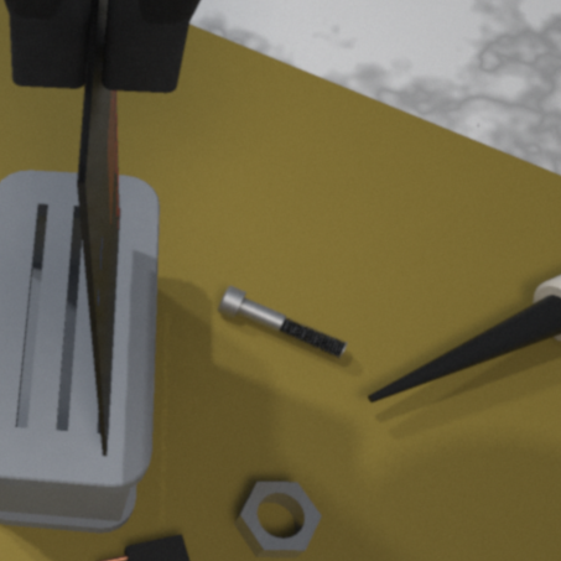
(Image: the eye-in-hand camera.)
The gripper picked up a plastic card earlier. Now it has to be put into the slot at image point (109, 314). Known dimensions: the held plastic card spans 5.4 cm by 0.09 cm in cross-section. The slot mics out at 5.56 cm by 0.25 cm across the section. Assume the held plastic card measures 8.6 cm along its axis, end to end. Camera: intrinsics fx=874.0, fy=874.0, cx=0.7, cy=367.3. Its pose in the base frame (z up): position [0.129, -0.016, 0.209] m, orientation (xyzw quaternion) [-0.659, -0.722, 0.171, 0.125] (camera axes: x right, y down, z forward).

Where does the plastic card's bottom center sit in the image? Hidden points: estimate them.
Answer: (111, 330)
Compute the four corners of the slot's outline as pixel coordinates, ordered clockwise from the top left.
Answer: (110, 207), (120, 208), (109, 434), (96, 433)
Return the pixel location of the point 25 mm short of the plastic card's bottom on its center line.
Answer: (108, 266)
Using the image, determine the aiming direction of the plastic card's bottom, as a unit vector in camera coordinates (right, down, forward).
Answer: [0.14, 0.42, 0.90]
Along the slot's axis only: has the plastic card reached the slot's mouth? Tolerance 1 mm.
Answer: No
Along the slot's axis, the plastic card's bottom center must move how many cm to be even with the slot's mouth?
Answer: 0.96 cm
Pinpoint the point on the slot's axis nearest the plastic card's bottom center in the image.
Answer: (112, 292)
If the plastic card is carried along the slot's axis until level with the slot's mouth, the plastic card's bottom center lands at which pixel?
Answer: (108, 351)
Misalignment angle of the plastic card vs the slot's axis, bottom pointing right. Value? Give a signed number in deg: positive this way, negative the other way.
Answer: 5
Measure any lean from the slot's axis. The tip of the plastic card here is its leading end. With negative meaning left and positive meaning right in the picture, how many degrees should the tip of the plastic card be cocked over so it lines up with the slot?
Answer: -5°
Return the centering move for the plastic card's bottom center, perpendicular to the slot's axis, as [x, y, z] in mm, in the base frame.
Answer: [-8.9, -0.2, 0.0]
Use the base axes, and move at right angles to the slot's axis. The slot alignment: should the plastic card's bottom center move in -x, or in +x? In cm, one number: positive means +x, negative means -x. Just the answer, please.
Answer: -0.89
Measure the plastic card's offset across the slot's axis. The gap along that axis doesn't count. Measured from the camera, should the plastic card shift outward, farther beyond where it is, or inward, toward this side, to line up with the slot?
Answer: Outward
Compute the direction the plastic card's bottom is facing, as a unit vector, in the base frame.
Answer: [0.00, 0.09, -1.00]
